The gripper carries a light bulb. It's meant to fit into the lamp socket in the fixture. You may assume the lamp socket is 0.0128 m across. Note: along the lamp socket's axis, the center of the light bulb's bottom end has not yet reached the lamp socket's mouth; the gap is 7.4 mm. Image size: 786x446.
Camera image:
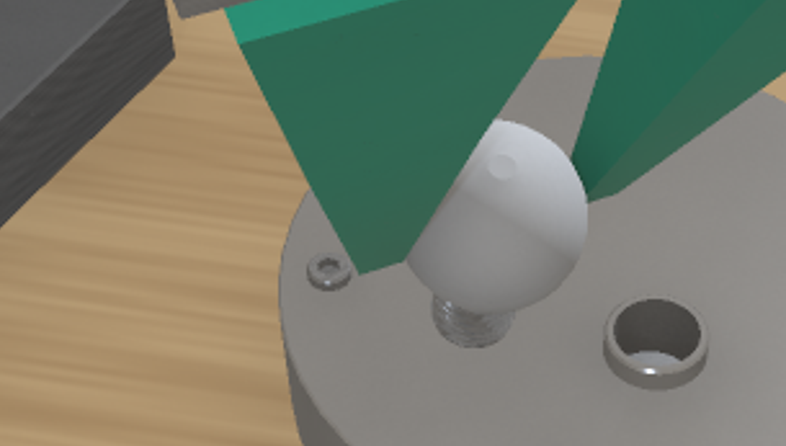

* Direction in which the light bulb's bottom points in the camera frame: [-0.16, 0.39, 0.91]
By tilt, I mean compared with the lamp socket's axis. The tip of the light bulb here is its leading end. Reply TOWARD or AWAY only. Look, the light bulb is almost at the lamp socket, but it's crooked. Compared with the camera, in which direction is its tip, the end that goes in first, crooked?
AWAY
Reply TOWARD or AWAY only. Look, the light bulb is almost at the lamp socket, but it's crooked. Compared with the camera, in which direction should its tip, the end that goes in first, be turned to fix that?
TOWARD
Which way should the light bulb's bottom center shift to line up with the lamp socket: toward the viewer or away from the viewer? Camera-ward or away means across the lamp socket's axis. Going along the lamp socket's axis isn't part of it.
Away
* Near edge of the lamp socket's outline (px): (657, 365)
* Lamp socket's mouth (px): (657, 331)
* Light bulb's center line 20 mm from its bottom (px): (486, 243)
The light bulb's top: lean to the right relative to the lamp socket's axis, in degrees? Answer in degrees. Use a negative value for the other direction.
+7
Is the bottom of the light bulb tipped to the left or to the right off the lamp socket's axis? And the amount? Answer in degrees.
7 degrees left
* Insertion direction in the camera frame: [-0.04, 0.60, 0.80]
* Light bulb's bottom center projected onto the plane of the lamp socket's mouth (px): (472, 347)
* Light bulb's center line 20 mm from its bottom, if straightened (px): (470, 212)
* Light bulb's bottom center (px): (471, 312)
